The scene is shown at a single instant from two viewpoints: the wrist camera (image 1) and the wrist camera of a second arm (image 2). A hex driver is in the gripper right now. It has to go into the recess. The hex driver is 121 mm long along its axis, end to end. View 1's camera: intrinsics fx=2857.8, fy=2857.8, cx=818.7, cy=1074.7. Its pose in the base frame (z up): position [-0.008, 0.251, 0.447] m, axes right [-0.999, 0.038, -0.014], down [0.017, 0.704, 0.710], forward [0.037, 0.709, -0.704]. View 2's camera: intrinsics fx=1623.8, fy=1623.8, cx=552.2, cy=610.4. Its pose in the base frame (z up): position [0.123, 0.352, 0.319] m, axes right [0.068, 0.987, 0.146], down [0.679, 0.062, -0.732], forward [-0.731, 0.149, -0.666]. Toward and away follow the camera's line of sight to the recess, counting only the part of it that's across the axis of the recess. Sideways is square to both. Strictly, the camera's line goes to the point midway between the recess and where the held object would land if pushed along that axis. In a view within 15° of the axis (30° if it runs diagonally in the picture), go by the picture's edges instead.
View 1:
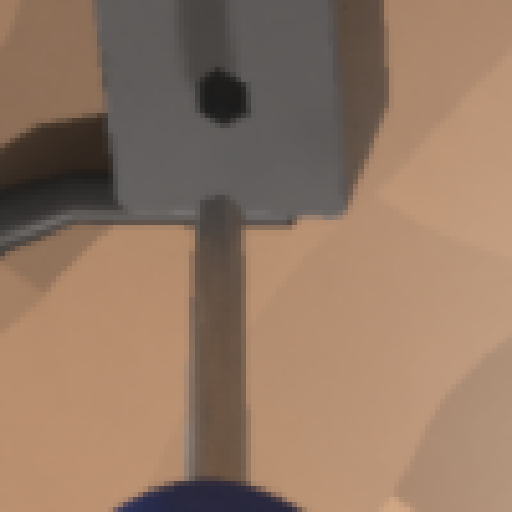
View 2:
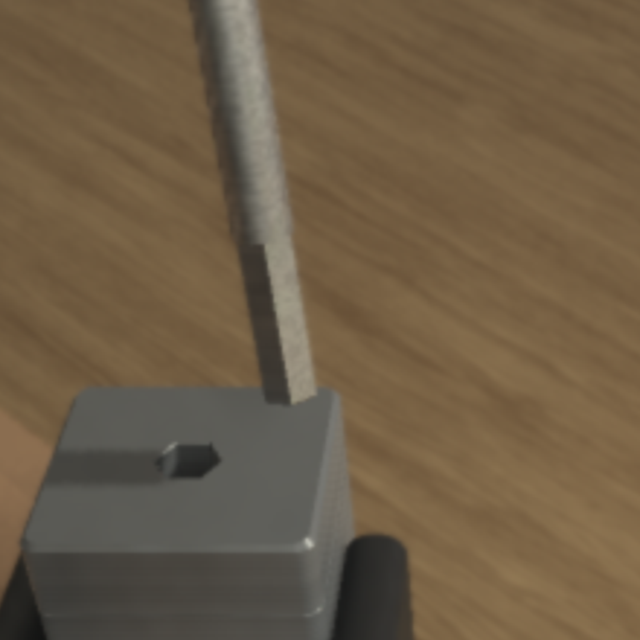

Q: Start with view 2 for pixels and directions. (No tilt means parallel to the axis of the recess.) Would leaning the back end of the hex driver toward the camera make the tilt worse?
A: No

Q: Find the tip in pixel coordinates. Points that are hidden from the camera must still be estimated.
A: (290, 395)

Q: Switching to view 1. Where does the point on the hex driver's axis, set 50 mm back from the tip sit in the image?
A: (215, 469)

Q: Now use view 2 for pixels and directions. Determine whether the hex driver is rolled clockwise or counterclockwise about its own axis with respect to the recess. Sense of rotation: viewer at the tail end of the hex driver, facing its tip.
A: Clockwise

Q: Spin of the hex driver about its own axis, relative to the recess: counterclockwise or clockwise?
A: Clockwise

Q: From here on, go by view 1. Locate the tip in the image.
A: (219, 216)

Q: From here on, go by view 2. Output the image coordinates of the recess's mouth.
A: (187, 460)

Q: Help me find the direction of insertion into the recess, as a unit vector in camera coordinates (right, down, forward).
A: [0.00, 0.74, 0.67]

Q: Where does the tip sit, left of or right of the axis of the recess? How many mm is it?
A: Right, 6.7 mm

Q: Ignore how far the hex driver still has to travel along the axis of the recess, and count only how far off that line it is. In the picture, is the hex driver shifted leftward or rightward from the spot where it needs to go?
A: It's shifted rightward.

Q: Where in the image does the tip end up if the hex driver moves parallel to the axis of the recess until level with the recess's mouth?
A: (299, 460)

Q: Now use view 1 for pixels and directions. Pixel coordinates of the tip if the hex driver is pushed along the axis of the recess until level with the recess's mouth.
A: (231, 193)

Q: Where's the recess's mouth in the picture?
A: (221, 97)

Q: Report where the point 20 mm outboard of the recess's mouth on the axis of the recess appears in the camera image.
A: (168, 196)

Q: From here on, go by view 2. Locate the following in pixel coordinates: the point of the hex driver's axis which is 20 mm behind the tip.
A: (231, 53)
